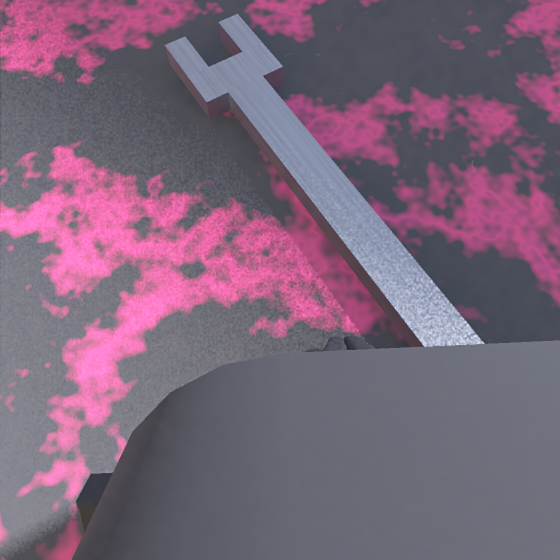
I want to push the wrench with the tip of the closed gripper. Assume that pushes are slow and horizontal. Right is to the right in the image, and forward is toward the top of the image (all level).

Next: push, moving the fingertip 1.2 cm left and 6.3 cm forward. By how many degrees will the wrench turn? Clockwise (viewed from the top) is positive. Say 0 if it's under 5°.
0

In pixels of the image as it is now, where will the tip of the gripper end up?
(295, 154)

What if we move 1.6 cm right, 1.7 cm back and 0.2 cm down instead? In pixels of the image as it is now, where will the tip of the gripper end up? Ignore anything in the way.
(406, 407)

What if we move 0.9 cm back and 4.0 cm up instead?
(374, 334)

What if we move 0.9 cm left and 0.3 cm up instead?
(309, 338)

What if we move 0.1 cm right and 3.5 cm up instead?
(371, 297)

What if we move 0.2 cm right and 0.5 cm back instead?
(353, 360)

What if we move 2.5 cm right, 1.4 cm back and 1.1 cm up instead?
(456, 389)
